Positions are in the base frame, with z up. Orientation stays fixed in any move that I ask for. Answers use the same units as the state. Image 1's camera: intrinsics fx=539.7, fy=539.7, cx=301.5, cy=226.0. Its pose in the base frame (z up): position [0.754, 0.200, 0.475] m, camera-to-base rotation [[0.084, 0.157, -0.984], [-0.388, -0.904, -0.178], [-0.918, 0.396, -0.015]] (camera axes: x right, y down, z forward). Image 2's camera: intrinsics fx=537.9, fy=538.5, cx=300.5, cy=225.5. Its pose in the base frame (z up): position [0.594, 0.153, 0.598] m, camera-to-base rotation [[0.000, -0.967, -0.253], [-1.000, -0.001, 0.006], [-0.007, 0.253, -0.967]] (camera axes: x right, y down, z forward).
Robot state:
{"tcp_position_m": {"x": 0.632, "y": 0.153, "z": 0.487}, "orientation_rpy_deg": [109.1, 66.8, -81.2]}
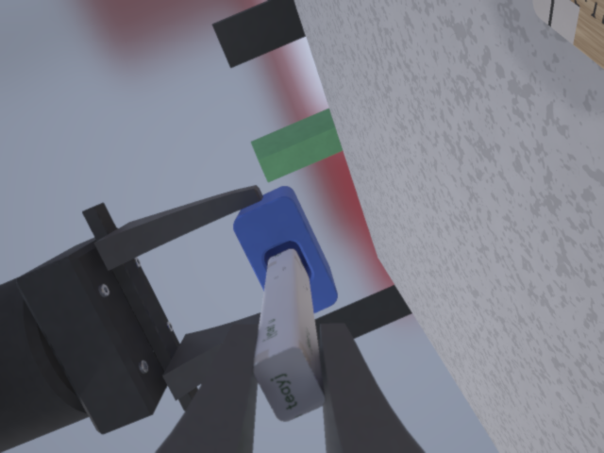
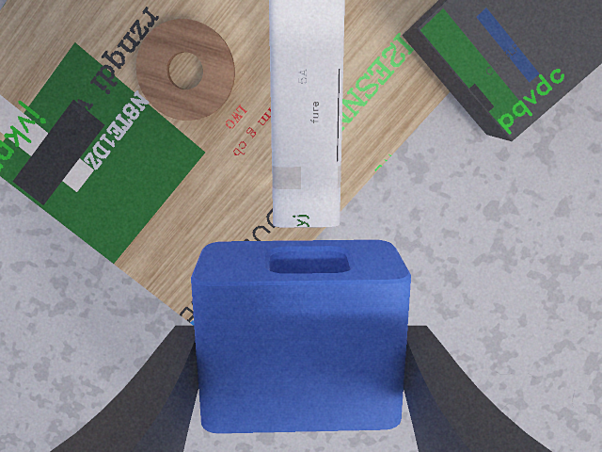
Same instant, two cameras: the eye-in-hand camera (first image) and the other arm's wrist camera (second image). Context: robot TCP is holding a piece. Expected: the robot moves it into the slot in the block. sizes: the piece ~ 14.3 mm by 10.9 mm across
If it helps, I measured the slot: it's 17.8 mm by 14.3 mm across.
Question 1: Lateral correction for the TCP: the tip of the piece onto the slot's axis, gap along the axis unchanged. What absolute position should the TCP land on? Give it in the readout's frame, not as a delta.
{"x": 0.632, "y": 0.152, "z": 0.488}
